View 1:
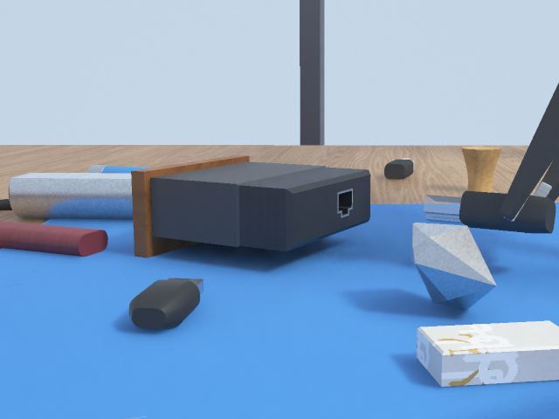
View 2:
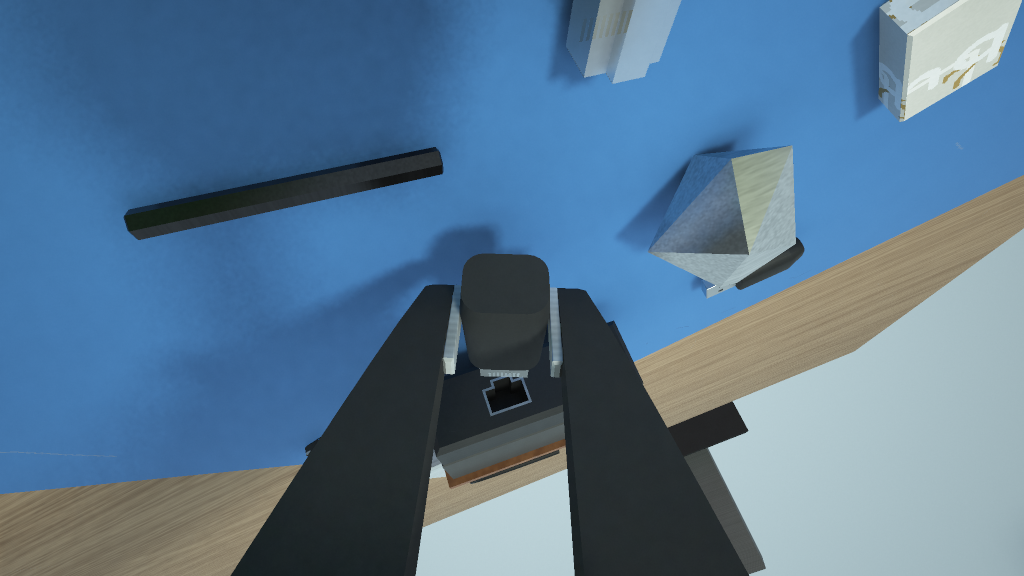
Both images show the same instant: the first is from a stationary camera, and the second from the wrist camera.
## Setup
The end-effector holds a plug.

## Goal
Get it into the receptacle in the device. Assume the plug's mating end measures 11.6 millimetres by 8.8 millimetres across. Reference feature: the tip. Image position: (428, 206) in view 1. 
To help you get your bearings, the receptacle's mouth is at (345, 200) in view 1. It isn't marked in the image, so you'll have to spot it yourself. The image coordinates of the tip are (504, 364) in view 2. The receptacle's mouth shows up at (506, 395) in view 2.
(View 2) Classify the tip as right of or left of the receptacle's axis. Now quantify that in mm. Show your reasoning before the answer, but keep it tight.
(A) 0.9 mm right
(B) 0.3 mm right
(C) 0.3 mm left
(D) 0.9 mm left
Tip at (504, 364), receptacle at (506, 395)
Gap along the axis ≈ 35.8 mm
Pushed straight in, it lands at (503, 398)
Its miss has a component of 2.9 px left
Scale that way ≈ 3.16 px/mm
Offset = 2.9 / 3.16 = 0.9 mm
Final answer: D

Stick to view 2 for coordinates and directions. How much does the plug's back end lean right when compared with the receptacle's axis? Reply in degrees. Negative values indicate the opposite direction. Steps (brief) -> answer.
Tip at (504, 364)
30 mm back along its center line: (505, 318)
If it were straight, that would be at (505, 318)
The difference has a component of 0.0 px right
At about 5.04 px/mm, that's 0.0 / 5.04 = 0.0 mm
Its back end leans asin(0.0 / 30) = 0° that way
Final answer: 0

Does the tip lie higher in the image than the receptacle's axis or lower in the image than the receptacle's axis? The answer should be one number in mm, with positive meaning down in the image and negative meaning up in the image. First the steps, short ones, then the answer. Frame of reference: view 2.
Tip at (504, 364), receptacle at (506, 395)
Gap along the axis ≈ 35.8 mm
Pushed straight in, it lands at (503, 398)
Its miss has a component of 2.4 px down in the image
Scale that way ≈ 3.14 px/mm
Offset = 2.4 / 3.14 = 0.8 mm
Final answer: 0.8

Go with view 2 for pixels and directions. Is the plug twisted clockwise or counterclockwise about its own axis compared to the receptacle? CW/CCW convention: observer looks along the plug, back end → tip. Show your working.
Across its tip, its midline runs from (481, 363) to (527, 364)
Matched to the receptacle, that would run from (482, 371) to (526, 357)
So it's rolled about 21° clockwise
Final answer: Clockwise

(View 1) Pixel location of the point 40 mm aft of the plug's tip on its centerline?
(533, 214)

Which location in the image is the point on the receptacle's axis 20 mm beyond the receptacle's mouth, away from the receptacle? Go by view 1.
(389, 204)

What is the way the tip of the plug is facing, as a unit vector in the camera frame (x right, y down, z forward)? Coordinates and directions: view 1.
[-0.85, -0.08, 0.52]

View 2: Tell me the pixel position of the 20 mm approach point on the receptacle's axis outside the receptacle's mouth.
(507, 378)

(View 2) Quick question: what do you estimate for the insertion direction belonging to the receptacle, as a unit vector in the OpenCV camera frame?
[-0.02, 0.44, 0.90]

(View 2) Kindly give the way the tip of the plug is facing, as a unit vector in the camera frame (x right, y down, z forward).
[-0.02, 0.44, 0.90]

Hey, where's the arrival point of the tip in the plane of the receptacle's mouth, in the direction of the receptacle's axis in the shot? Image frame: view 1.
(346, 199)
